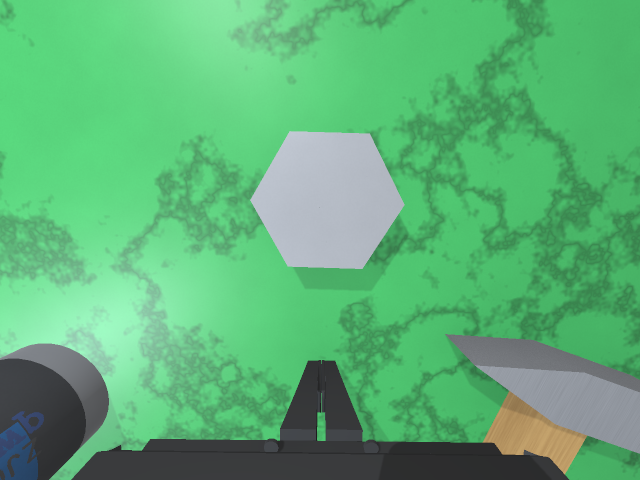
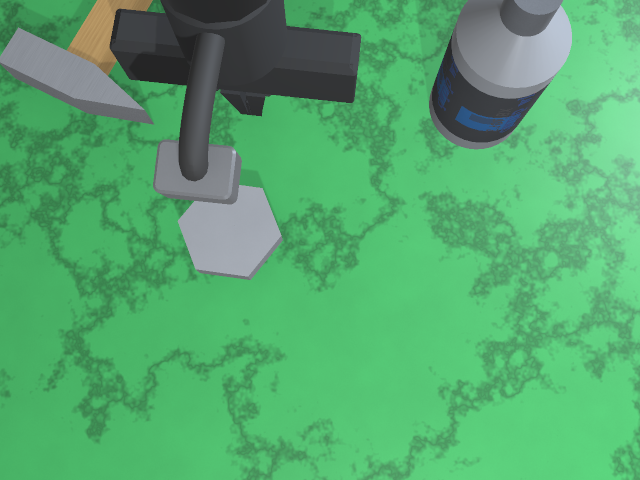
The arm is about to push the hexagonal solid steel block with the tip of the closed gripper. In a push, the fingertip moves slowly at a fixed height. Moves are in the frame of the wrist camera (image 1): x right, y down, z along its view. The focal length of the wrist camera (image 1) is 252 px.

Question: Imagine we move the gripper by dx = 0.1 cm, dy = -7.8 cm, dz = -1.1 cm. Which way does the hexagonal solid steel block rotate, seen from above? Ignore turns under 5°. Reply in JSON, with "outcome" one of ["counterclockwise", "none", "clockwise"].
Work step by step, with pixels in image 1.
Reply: The push goes from [321, 369] to [323, 230].
In image 1, it goes mostly up.
The center of mass is at [326, 202].
The push's line passes through the center of mass.
Pushing up, through the center of mass, slides it with almost no turn.
Answer: {"outcome": "none"}
